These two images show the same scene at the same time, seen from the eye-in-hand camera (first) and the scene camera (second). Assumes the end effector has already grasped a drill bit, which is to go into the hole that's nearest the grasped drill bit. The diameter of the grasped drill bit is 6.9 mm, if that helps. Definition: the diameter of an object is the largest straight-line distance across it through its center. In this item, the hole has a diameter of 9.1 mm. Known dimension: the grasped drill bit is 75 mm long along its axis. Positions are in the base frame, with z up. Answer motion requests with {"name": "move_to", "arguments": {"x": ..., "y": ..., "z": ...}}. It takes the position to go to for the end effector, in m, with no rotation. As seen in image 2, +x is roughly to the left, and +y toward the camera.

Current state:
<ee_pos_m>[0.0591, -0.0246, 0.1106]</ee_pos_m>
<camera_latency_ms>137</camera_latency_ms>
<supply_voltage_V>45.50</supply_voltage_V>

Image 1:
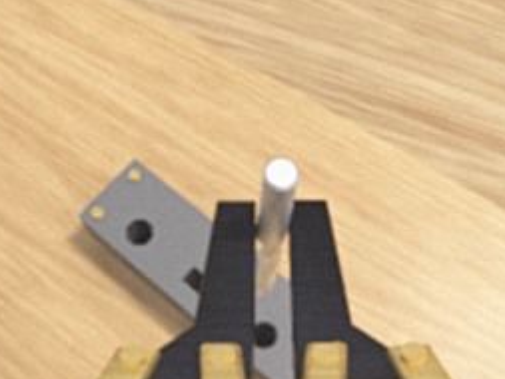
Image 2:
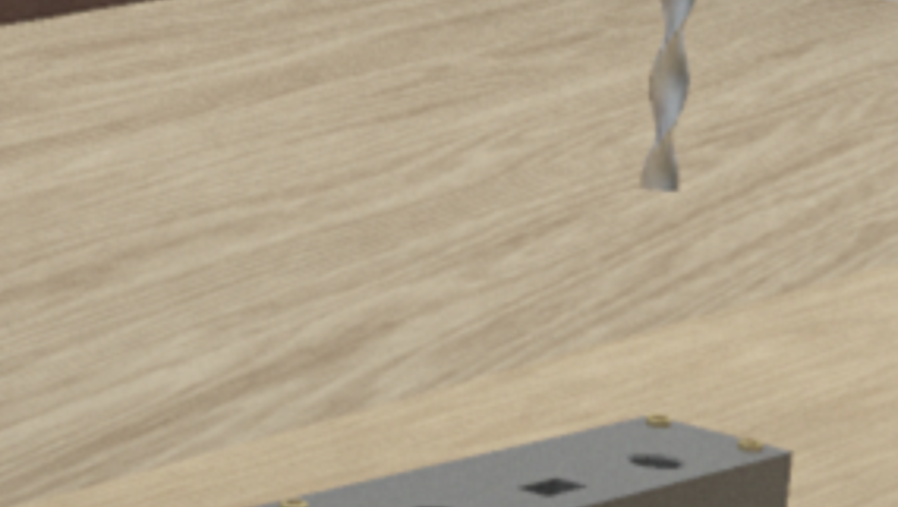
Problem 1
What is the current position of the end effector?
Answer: [0.0591, -0.0246, 0.1106]
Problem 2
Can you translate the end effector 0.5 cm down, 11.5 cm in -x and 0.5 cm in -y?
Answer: {"name": "move_to", "arguments": {"x": -0.0559, "y": -0.0296, "z": 0.1056}}
